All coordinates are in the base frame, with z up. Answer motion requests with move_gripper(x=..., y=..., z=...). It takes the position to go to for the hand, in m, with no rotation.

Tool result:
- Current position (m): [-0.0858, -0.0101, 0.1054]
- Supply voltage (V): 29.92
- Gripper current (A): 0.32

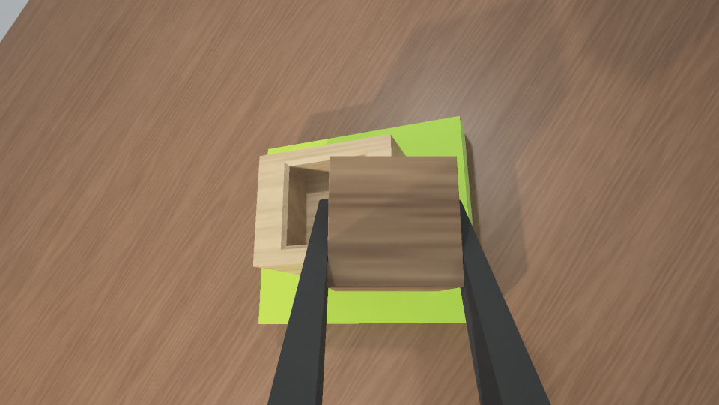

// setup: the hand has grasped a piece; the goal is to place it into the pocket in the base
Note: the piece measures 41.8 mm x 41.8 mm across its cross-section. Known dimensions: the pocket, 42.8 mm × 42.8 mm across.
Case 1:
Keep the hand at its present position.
move_gripper(x=-0.0858, y=-0.0101, z=0.1054)
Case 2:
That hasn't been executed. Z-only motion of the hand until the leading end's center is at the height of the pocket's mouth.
move_gripper(x=-0.0858, y=-0.0101, z=0.0897)
